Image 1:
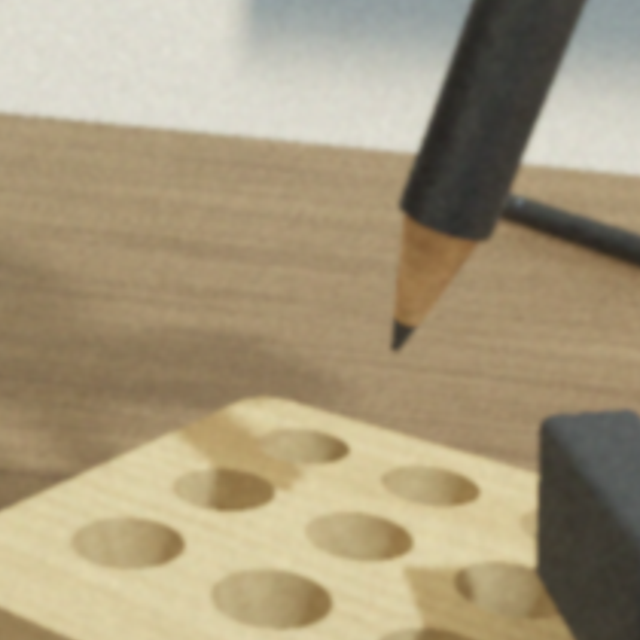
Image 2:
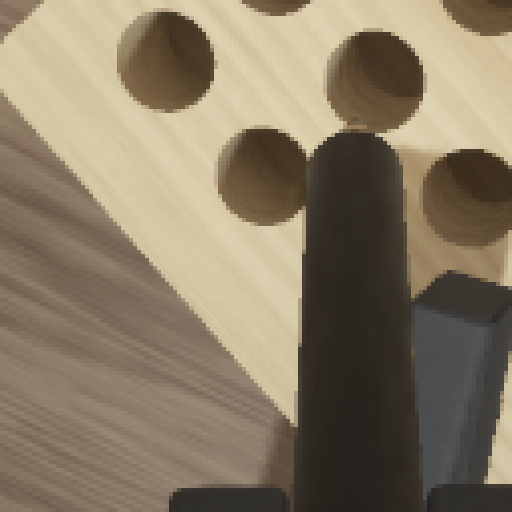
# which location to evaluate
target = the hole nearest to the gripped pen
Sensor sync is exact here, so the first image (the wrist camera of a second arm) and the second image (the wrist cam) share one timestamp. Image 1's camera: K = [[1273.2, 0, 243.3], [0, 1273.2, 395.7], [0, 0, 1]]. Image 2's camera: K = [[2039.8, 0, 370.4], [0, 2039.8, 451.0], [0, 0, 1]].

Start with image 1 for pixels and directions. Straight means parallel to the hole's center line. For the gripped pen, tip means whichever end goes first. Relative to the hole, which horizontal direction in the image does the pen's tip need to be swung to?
Right

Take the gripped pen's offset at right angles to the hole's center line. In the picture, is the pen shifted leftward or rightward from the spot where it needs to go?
It's shifted rightward.

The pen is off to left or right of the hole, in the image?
Right

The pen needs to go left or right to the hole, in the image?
Left

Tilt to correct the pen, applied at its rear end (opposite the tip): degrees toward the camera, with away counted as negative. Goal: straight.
-6°
